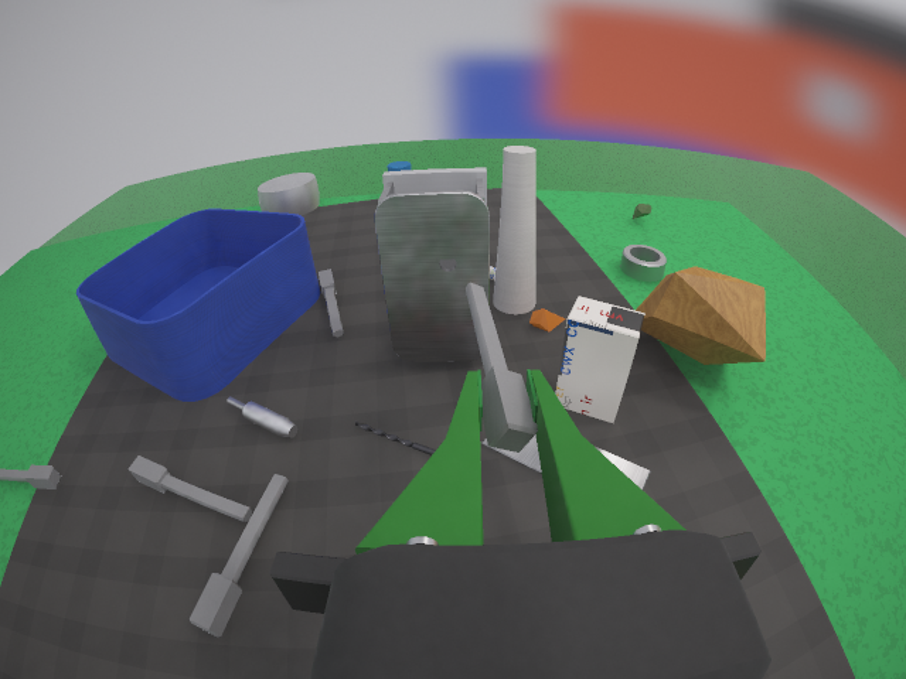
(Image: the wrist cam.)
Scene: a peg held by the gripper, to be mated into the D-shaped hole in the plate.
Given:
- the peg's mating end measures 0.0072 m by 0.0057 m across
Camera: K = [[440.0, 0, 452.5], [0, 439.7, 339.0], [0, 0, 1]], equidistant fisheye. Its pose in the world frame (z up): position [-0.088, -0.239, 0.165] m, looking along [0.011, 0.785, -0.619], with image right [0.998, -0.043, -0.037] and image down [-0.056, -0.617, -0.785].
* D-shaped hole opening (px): (447, 264)
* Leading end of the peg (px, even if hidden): (474, 288)
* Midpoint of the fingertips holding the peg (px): (503, 381)
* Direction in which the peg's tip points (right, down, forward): [-0.10, -0.60, 0.79]
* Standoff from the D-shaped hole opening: 27.6 mm
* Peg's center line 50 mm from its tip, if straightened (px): (477, 372)
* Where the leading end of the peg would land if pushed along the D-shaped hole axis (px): (473, 256)

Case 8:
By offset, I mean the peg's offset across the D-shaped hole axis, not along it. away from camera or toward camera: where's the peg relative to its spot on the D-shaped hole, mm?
toward camera, 4.0 mm

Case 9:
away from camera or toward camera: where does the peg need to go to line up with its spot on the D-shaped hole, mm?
away from camera, 4.0 mm

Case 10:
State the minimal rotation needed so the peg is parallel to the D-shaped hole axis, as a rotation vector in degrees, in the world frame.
[1, 0, -7]

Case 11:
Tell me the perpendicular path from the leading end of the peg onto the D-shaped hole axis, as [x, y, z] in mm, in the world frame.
[-11.6, 0.8, -3.6]

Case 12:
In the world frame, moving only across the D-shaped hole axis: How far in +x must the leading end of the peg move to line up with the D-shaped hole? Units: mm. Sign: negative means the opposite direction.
-11.6

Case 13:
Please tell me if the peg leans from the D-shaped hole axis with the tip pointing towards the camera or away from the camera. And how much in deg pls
Away, 1 deg

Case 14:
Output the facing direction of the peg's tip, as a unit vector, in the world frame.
[-0.05, 1.00, -0.01]

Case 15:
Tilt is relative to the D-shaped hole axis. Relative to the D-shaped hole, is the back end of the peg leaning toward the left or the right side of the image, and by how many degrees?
Toward the right side, 7 degrees

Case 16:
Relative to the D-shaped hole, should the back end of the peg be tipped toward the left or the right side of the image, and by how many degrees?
Toward the left side, 7 degrees

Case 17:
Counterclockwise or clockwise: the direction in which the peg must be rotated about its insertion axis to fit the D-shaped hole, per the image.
counterclockwise
